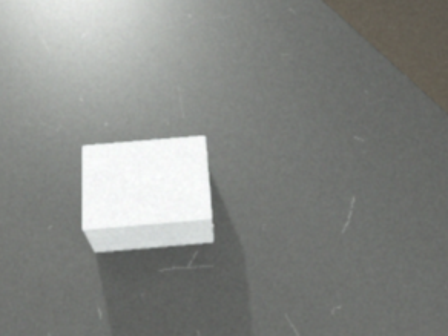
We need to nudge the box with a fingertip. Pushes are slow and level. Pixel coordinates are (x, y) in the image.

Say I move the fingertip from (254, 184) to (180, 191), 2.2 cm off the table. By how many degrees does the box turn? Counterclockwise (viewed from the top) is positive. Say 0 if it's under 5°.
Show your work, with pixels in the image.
In the image, it goes mostly left.
The center of mass is at (149, 194).
The push's line passes through the center of mass.
Pushing left, through the center of mass, slides it with almost no turn.
Answer: 0
